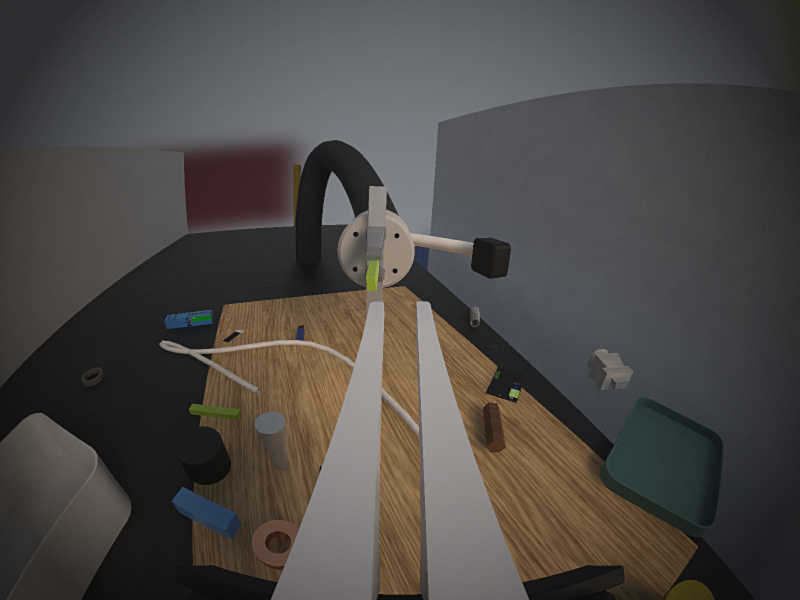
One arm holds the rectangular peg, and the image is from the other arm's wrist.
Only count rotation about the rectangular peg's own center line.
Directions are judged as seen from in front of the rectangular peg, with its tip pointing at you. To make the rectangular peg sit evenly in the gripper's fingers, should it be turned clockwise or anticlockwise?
clockwise
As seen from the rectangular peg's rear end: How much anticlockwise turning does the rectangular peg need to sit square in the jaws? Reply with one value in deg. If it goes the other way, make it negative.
8
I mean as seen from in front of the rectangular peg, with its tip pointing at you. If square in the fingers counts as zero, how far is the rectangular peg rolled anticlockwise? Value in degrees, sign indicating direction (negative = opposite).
8
